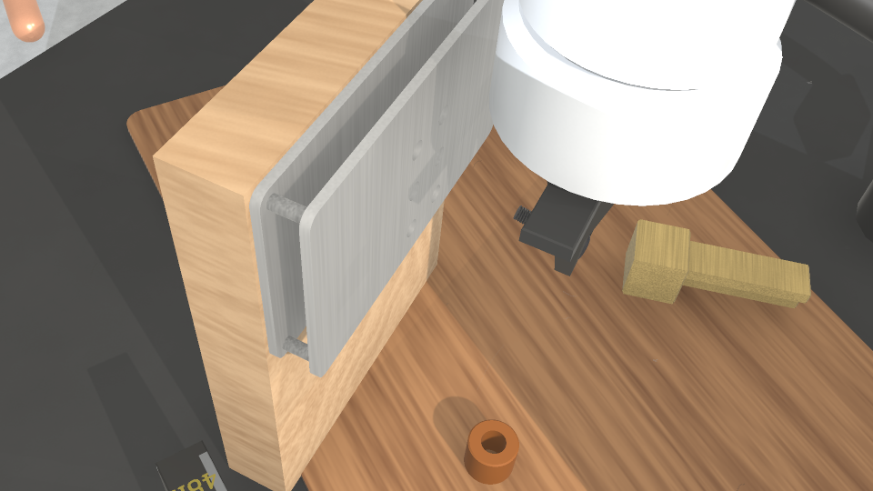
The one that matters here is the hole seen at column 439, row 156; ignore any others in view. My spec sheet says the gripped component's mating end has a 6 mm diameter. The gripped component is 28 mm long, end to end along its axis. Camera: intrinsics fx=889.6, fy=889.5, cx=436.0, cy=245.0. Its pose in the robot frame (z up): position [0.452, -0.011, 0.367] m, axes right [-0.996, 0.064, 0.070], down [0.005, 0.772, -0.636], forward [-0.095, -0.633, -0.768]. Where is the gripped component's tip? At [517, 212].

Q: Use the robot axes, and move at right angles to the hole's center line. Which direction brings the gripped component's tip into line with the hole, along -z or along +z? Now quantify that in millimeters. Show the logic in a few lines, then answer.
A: Move toward the bottom of the picture ≈ -8.2 mm, along [0.37, 0.64, -0.68]
Move to the far side ≈ -10.3 mm, along [-0.34, -0.59, -0.74]
z: -8.2 × -0.68 + -10.3 × -0.74 = 13.2 mm
=> 13.2 mm +z

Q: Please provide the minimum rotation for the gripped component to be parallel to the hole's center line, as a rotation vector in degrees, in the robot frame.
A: [9, 16, -7]

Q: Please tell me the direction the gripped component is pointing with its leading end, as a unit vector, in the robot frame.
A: [0.88, -0.36, 0.31]

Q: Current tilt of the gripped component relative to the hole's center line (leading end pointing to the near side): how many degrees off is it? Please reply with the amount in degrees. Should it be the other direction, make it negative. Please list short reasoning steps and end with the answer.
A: If it were straight, the gripped component would be seen about 80° from end-on
It's seen about 99° from end-on
Its rear end leans 99 - 80 = 19° to the far side, so its leading end points to the near side
=> 19

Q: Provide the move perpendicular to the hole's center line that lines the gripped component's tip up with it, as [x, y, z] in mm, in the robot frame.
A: [0.4, 0.8, 13.1]

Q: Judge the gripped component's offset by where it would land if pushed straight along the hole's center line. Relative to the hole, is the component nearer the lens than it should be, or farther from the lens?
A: Farther

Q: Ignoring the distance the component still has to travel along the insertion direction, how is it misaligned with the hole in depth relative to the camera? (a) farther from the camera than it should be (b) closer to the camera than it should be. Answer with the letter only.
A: a
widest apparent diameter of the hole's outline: 20 px
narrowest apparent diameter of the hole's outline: 5 px
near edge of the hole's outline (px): [437, 155]
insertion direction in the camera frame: [-0.89, -0.38, 0.24]
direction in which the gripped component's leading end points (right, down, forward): [-0.88, -0.47, -0.09]
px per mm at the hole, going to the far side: 0.7

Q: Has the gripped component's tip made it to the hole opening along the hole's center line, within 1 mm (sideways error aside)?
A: no
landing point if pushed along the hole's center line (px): [438, 179]
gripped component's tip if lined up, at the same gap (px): [521, 189]
